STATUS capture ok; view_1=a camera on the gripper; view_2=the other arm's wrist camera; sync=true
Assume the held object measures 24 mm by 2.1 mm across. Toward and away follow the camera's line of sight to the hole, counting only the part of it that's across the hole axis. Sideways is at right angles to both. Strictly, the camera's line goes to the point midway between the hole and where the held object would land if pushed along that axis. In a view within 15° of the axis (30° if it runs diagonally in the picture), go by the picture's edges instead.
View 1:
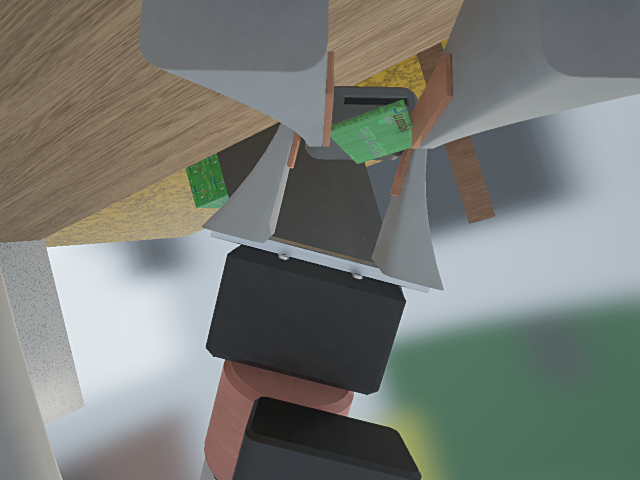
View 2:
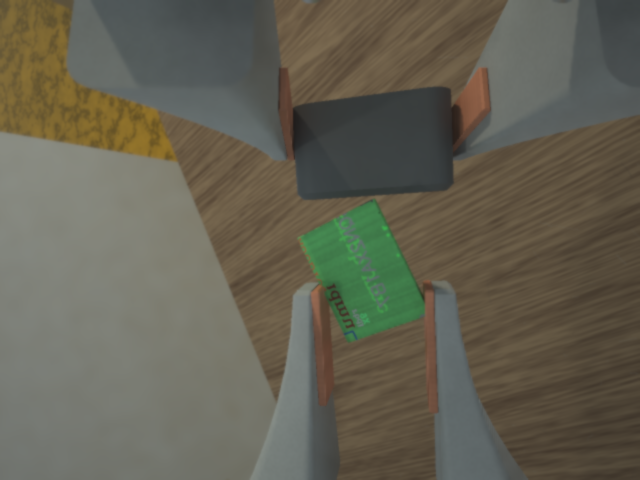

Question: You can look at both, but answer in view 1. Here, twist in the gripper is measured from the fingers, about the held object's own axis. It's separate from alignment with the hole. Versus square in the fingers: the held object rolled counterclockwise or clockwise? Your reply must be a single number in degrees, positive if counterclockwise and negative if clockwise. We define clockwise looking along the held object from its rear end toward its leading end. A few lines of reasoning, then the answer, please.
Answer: Across its leading end, its midline runs from [356, 161] to [420, 142]
Square in the fingers, that would run from [356, 156] to [420, 148]
So it's rolled about 11° counterclockwise
Answer: 11
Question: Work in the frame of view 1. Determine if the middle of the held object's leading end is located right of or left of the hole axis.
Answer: right
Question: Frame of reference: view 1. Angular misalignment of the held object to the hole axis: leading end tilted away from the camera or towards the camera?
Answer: away
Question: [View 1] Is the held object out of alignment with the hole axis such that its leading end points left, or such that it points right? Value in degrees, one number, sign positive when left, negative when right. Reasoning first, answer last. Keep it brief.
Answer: Leading end at [387, 152]
30 mm back along its center line: [365, 119]
If it were straight, that would be at [406, 113]
The difference has a component of 36.9 px left
At about 3.41 px/mm, that's 36.9 / 3.41 = 10.8 mm
Its rear end leans asin(10.8 / 30) = 21° that way, so its leading end points right
Answer: -21
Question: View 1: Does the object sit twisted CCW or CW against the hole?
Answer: It sits twisted 11° CCW.
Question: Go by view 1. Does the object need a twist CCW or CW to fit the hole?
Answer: It needs an 11° twist CW.
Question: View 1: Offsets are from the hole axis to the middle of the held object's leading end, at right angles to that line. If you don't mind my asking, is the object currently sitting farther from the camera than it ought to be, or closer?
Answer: closer
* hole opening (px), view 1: [375, 100]
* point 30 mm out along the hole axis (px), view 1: [390, 51]
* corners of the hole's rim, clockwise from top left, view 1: [344, 96], [407, 97], [407, 104], [344, 103]
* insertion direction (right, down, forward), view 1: [0.00, 0.14, 0.99]
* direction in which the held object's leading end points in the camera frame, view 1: [0.39, 0.11, 0.91]
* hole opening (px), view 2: [357, 196]
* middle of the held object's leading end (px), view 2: [334, 219]
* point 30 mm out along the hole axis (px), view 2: [362, 287]
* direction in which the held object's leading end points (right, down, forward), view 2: [-0.44, -0.90, 0.03]
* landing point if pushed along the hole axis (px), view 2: [333, 197]
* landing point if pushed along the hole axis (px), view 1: [384, 157]
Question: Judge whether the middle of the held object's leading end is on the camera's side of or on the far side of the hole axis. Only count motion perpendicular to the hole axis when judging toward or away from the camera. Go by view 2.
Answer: camera's side
